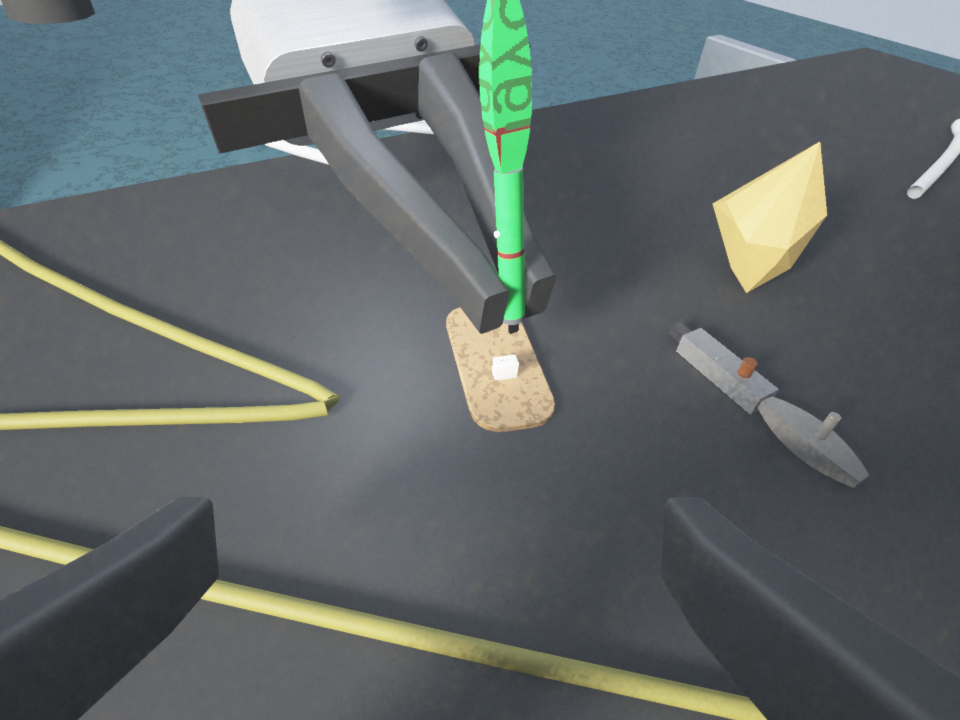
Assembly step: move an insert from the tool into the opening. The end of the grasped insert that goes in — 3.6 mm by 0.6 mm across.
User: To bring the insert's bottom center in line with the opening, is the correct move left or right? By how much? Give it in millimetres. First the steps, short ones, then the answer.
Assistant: Bottom at [513, 332], opening at [506, 359]
Gap along the axis ≈ 9.5 mm
Pushed straight in, it lands at [510, 355]
Its miss has a component of 4.0 px right
Scale that way ≈ 3.23 px/mm
Offset = 4.0 / 3.23 = 1.2 mm
Final answer: Left, 1.2 mm
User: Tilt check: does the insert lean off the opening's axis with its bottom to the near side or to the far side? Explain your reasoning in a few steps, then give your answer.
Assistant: If it were straight, the insert would be seen about 49° from end-on
It's seen about 53° from end-on
Its tail end leans 53 - 49 = 4° to the far side, so its bottom points to the near side
Final answer: Near side
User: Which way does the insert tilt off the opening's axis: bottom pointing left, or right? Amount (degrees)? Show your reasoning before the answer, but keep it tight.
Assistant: Bottom at [513, 332]
50 mm back along its center line: [508, 167]
If it were straight, that would be at [533, 173]
The difference has a component of 25.9 px left
At about 4.18 px/mm, that's 25.9 / 4.18 = 6.2 mm
Its tail end leans asin(6.2 / 50) = 7° that way, so its bottom points right
Final answer: Right, 7 degrees
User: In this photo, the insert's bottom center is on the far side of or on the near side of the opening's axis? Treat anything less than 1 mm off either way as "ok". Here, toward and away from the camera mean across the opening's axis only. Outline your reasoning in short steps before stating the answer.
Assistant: Bottom at [513, 332], opening at [506, 359]
Gap along the axis ≈ 9.5 mm
Pushed straight in, it lands at [510, 355]
Its miss has a component of 4.9 px to the far side
Scale that way ≈ 2.22 px/mm
Offset = 4.9 / 2.22 = 2.2 mm
Final answer: Far side
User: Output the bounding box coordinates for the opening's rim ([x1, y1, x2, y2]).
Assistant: [500, 358, 512, 361]
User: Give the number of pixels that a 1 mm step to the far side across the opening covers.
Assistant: 2.2
